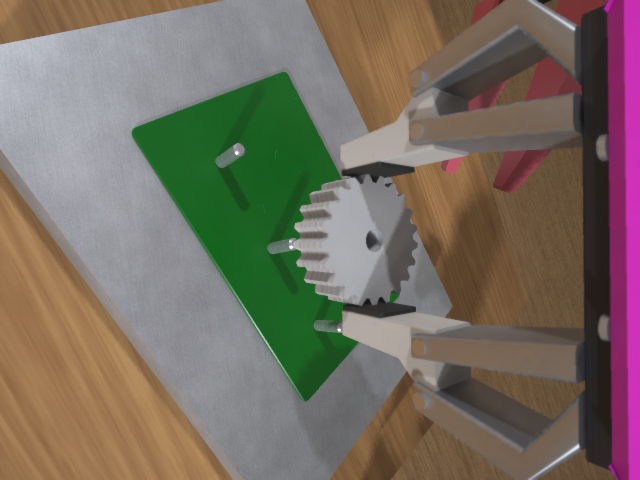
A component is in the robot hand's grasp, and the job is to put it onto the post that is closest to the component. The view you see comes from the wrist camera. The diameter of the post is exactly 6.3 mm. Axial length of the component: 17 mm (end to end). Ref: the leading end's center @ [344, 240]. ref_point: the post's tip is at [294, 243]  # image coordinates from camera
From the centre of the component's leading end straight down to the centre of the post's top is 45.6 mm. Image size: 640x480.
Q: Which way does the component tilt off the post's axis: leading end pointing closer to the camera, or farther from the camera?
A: Farther
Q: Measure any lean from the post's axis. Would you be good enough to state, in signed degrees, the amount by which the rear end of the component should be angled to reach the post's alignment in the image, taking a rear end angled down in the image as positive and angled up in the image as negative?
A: -6°
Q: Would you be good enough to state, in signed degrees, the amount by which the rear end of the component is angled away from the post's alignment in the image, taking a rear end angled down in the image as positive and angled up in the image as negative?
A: +6°
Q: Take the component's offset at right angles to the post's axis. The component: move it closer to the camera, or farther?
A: Farther
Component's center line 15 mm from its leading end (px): [370, 240]
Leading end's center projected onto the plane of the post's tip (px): [282, 251]
